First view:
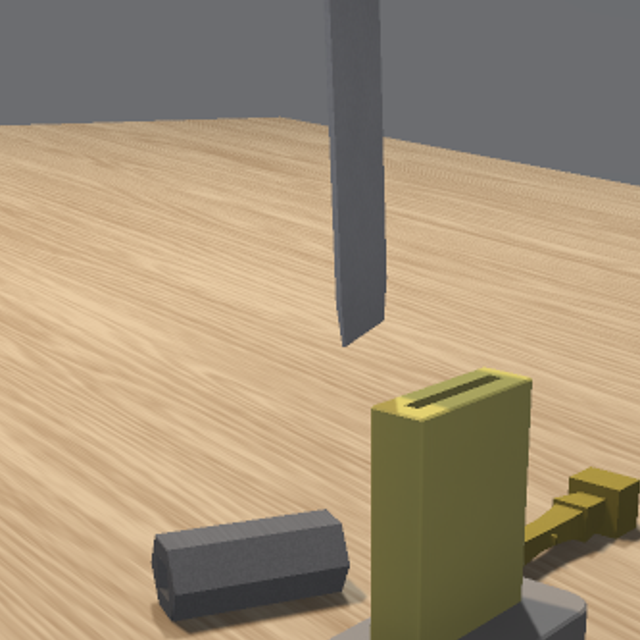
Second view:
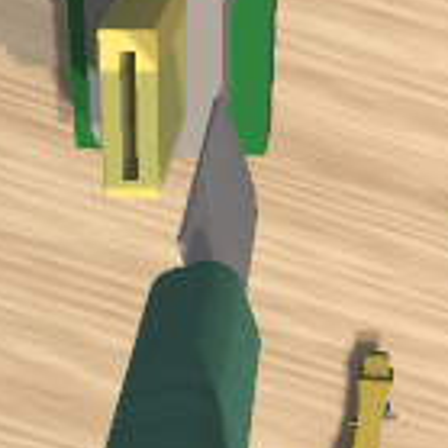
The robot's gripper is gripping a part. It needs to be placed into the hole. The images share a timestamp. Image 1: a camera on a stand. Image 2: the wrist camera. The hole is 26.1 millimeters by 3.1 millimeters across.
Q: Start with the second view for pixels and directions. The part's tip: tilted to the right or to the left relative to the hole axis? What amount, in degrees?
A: 1 degree left

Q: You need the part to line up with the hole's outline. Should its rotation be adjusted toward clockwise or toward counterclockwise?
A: It should be adjusted toward clockwise.

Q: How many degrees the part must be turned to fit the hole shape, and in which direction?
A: 19° clockwise

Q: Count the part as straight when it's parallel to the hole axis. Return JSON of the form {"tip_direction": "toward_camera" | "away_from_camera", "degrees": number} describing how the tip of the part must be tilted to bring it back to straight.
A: {"tip_direction": "toward_camera", "degrees": 2}

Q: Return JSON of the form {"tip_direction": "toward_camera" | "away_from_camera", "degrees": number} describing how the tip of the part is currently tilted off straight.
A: {"tip_direction": "away_from_camera", "degrees": 2}
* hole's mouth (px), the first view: (455, 391)
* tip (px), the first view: (363, 333)
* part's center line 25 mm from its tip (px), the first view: (359, 197)
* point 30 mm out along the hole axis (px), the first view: (459, 221)
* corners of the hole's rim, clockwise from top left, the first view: (403, 405), (489, 374), (503, 377), (418, 408)
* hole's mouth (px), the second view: (129, 118)
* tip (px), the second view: (239, 144)
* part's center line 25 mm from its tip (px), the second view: (229, 196)
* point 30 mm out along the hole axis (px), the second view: (101, 180)
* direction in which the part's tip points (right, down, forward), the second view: [0.13, -0.59, 0.80]
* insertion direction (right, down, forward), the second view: [0.15, -0.60, 0.78]
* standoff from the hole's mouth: 6 mm
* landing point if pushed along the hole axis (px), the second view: (242, 131)
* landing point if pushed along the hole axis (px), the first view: (363, 366)

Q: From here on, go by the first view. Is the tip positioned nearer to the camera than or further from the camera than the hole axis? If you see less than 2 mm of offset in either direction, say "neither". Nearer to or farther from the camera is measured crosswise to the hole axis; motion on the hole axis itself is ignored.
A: further

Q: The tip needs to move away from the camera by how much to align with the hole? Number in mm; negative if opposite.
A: -15
